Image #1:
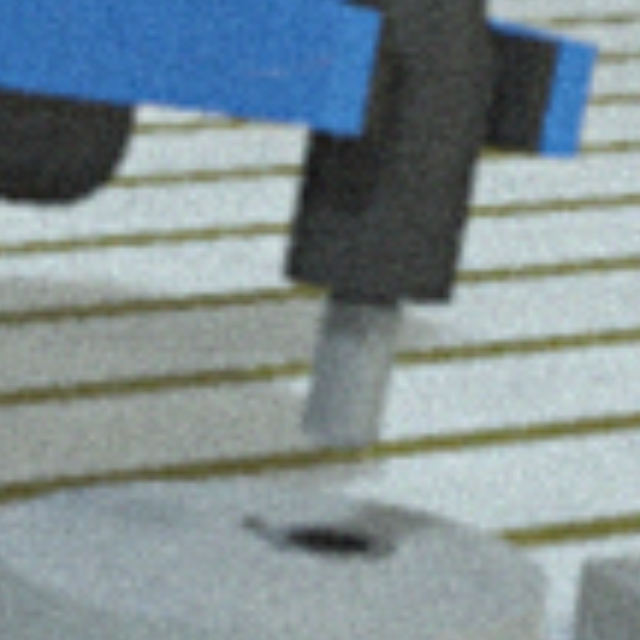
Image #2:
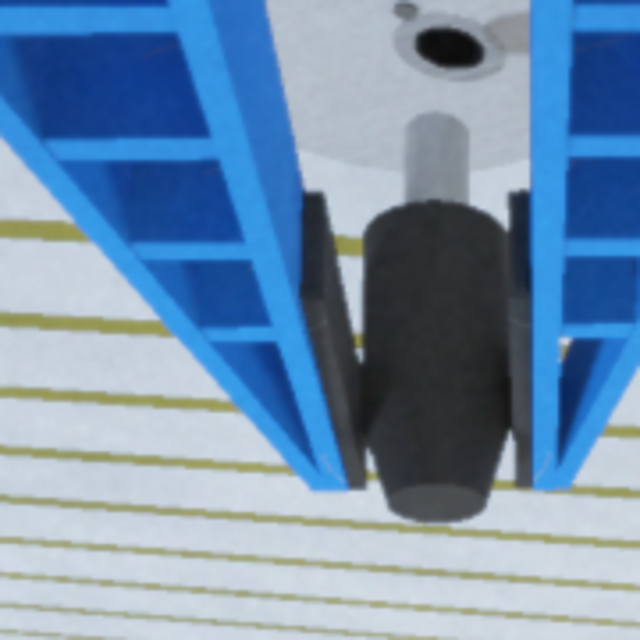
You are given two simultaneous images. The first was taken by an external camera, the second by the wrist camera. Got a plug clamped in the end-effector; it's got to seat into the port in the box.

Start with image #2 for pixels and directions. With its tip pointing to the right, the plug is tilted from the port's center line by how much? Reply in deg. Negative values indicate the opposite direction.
-7
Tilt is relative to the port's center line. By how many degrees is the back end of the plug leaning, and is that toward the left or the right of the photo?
7°, toward the right.
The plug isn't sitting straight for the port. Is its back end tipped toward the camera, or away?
Toward
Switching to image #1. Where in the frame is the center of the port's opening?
[329, 541]
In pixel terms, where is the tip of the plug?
[337, 444]
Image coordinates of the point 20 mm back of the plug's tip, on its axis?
[389, 164]
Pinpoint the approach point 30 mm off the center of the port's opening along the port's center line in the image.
[375, 126]
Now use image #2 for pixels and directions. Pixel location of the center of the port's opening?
[449, 48]
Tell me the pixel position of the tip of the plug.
[436, 125]
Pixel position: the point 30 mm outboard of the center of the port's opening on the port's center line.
[402, 379]
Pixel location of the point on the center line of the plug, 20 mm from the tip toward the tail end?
[436, 340]
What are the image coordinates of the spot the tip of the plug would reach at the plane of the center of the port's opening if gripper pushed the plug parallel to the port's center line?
[447, 47]
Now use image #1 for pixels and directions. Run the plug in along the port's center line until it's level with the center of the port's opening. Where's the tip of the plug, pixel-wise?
[326, 542]
